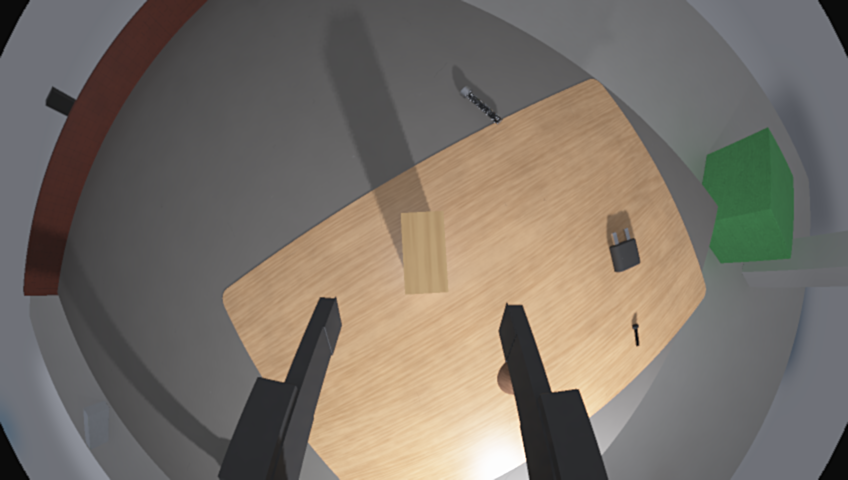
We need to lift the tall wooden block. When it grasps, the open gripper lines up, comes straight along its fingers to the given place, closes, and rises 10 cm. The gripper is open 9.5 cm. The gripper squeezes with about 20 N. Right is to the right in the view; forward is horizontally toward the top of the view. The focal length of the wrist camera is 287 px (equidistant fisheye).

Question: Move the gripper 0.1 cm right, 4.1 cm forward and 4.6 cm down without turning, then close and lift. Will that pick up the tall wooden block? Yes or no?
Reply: Yes

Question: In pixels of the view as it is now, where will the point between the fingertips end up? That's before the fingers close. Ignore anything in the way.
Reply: [421, 249]

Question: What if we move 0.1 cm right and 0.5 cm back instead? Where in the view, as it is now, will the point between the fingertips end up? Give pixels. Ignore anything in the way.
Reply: [422, 325]

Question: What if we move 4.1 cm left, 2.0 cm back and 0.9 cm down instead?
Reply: [354, 344]

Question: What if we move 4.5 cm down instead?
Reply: [421, 305]

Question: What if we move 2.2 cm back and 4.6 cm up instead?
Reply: [420, 383]

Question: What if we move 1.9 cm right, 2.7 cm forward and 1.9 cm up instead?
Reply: [457, 269]

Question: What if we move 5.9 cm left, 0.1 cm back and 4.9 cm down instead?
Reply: [343, 304]

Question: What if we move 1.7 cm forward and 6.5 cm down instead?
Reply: [421, 281]

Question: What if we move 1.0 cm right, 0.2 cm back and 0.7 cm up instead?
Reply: [439, 321]
